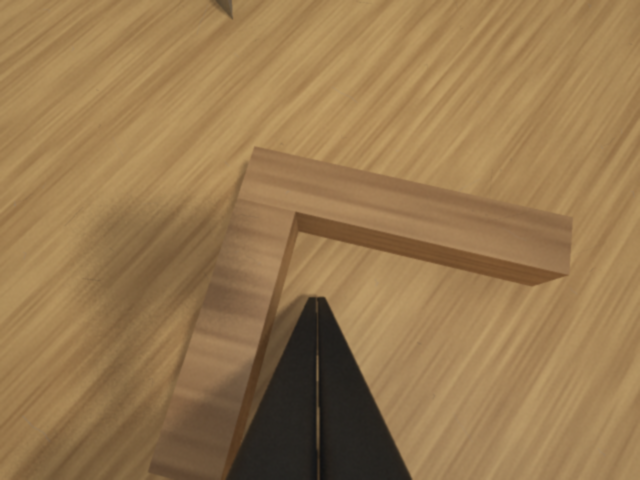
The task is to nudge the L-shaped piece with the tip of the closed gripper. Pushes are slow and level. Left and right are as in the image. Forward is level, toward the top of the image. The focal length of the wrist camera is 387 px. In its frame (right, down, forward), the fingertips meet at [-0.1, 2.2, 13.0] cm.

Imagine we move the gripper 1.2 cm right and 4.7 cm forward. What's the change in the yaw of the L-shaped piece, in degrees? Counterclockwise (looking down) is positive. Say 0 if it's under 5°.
0
